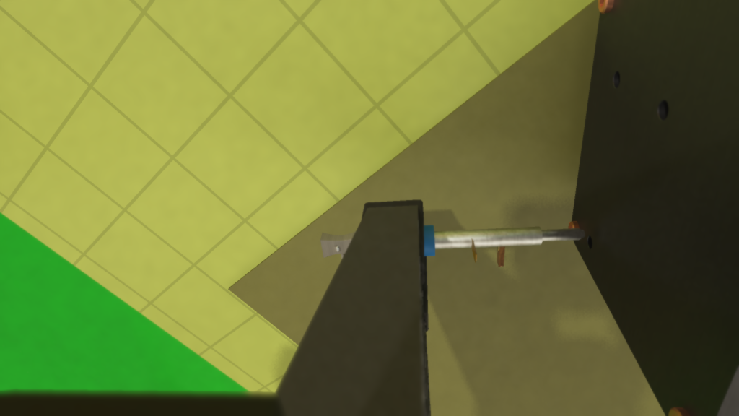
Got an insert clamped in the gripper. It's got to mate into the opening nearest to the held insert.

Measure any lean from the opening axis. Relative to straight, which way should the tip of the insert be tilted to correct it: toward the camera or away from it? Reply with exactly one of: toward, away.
toward
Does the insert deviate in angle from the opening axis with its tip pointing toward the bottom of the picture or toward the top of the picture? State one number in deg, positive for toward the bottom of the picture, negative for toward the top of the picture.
-0.6
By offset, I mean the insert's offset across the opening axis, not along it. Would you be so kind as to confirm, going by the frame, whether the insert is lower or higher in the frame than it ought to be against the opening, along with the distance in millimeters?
Higher, 3 mm
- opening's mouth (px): [589, 242]
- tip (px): [583, 233]
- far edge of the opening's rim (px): [587, 242]
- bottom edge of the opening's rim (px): [590, 249]
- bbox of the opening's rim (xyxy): [587, 235, 592, 249]
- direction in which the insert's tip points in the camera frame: [0.99, -0.05, -0.11]
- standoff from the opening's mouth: 0.002 m
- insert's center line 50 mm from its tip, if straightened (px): [416, 239]
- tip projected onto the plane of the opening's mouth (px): [591, 233]
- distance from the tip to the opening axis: 0.003 m
